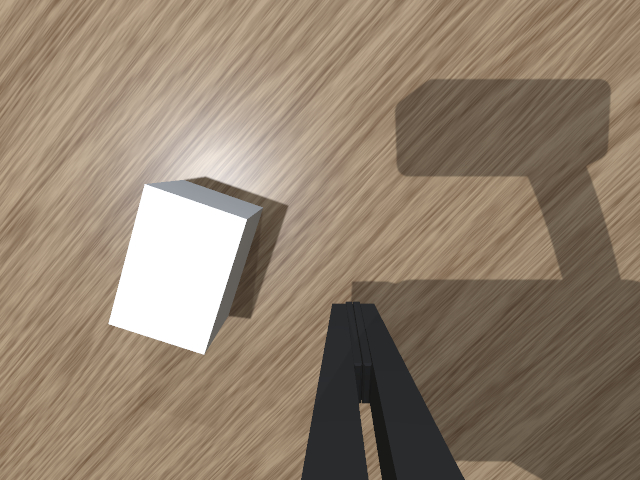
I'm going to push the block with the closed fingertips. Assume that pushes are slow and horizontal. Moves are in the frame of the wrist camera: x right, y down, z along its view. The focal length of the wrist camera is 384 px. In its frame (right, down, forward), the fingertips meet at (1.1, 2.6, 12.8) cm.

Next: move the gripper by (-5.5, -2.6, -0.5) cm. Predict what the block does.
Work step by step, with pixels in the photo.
The push goes from (352, 317) to (180, 238).
In the photo, it goes mostly left.
The center of mass is at (192, 260). Projected to the push's height, it's at (186, 265).
The push's line passes above the center of mass.
Pushing left, above the center of mass, turns it counterclockwise.
Answer: It slides, and turns counterclockwise by about 25° (seen from above).
